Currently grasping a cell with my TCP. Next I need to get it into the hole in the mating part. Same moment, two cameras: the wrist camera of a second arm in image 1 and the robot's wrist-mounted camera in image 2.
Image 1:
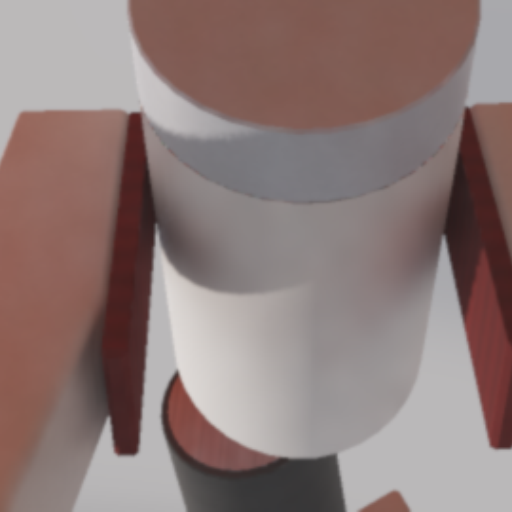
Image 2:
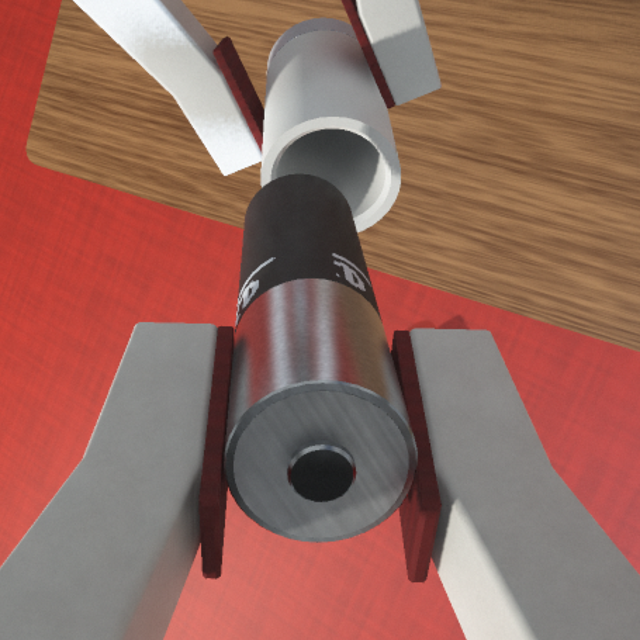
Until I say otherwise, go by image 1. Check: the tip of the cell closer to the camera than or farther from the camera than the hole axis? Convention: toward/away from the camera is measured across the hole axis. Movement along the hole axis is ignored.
Closer

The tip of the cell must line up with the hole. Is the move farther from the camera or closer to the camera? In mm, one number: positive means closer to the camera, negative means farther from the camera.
-1.2

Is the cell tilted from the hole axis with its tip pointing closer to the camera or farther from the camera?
Farther

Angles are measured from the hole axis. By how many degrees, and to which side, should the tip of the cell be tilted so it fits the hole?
7° to the right

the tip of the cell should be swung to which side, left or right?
right

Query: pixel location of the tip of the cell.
[242, 399]

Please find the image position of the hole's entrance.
[297, 332]

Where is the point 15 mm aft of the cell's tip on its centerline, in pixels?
[261, 481]

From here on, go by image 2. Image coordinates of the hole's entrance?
[330, 180]

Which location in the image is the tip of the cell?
[298, 225]

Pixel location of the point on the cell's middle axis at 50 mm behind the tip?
[313, 382]

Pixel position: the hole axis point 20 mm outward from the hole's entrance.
[336, 244]

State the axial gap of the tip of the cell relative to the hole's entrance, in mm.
12.4 mm

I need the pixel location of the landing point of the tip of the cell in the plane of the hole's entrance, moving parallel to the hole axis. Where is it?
[298, 187]

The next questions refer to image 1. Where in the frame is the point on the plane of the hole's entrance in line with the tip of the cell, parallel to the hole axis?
[239, 344]

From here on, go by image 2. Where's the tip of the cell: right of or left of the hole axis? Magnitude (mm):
Left, 6.0 mm

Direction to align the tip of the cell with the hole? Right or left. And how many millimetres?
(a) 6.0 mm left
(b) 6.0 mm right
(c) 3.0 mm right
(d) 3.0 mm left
b
